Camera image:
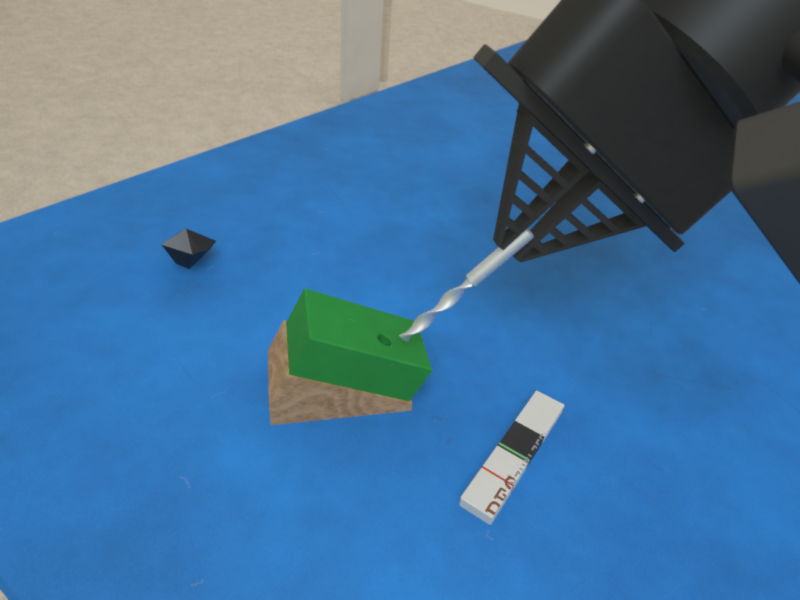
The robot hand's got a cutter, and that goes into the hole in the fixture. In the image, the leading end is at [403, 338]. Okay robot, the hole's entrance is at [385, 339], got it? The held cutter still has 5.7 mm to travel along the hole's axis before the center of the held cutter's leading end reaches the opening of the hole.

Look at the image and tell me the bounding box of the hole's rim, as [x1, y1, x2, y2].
[378, 333, 392, 345]
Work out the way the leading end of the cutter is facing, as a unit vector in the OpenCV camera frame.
[-0.72, 0.63, 0.30]
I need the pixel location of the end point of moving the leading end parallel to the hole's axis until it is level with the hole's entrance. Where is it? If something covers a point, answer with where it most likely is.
[397, 347]
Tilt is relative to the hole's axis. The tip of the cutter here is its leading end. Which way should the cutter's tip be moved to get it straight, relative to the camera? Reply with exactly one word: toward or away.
away
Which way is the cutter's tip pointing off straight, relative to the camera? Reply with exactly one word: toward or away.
toward
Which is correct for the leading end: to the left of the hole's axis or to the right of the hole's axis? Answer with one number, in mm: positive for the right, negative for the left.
7
